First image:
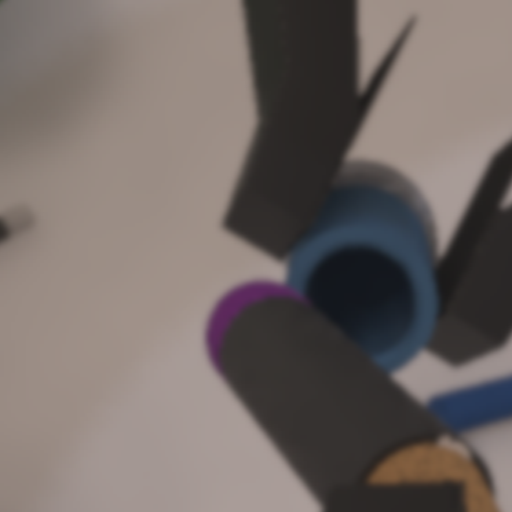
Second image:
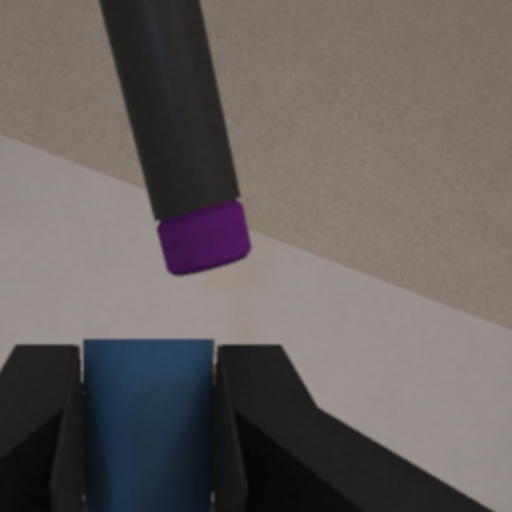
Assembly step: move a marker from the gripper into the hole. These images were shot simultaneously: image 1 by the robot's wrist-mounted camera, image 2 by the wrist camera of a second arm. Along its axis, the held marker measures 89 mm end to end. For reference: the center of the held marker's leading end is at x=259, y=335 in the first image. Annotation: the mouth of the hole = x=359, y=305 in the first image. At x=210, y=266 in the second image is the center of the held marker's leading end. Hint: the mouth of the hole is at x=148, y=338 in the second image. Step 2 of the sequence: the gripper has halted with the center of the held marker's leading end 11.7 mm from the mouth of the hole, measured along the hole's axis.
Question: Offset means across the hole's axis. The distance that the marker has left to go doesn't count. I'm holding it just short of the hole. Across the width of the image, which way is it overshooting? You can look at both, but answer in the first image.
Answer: To the left.
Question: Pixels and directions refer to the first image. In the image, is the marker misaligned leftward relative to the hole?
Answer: Yes
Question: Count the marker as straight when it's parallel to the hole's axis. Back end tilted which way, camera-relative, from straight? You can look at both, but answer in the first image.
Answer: Toward the camera.
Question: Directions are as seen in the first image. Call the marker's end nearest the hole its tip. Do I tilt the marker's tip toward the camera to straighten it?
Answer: Yes.
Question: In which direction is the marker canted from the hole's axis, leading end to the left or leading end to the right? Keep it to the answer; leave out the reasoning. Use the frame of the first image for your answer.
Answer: Left
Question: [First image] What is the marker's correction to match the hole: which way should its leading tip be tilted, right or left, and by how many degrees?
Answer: Right, 18 degrees
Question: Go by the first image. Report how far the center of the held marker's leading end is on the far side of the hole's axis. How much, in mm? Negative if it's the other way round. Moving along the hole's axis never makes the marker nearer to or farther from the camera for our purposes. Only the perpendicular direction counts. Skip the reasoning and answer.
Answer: 3
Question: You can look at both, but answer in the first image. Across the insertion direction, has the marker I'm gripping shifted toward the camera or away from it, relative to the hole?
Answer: It has shifted away from the camera.
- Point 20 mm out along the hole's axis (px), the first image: x=358, y=352
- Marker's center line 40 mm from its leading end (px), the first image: x=360, y=443
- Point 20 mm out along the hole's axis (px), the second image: x=148, y=203
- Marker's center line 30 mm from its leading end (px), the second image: x=163, y=61
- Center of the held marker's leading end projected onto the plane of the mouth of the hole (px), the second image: x=209, y=339
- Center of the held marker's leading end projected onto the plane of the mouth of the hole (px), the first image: x=266, y=308
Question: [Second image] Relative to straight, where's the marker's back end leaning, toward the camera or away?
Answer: It's leaning toward the camera.
